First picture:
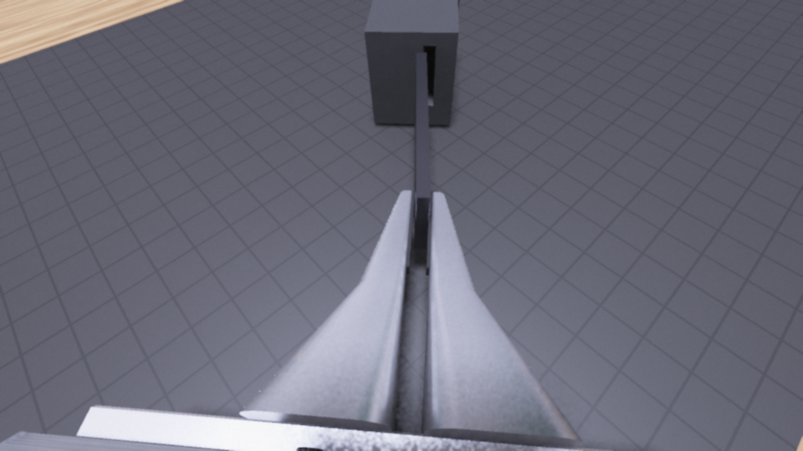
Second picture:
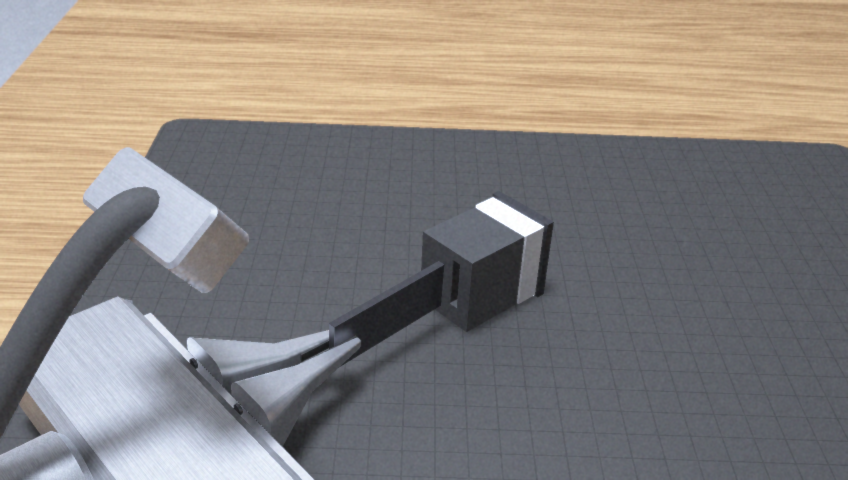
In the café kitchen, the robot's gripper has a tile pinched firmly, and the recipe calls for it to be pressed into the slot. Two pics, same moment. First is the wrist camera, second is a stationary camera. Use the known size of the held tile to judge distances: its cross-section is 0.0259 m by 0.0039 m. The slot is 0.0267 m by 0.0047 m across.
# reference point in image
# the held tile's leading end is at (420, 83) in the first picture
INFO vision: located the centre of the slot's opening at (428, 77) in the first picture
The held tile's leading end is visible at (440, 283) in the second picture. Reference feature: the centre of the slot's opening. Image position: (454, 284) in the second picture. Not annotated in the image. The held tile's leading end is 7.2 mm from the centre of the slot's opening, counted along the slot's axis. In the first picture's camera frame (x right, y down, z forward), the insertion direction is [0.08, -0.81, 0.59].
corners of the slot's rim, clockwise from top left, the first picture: (423, 46), (435, 46), (433, 104), (422, 104)
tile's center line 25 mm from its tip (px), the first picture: (420, 123)
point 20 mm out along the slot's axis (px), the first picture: (426, 107)
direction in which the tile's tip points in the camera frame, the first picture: [0.02, -0.81, 0.58]
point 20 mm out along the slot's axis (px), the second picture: (425, 299)
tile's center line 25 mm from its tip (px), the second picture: (404, 304)
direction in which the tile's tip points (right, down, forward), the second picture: [0.70, -0.38, 0.60]
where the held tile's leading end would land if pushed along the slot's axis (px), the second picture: (450, 278)
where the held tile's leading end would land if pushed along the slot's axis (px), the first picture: (420, 73)

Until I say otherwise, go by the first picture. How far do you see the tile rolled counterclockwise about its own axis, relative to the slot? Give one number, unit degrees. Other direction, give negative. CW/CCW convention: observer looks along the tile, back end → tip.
-1

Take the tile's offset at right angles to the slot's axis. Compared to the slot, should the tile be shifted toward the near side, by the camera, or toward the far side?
Toward the far side, 1.8 mm.

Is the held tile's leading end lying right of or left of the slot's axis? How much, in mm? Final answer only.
left, 3.4 mm

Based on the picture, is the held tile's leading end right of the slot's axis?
no

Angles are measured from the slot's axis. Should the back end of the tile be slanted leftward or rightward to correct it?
It should be slanted leftward.

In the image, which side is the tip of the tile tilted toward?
Left
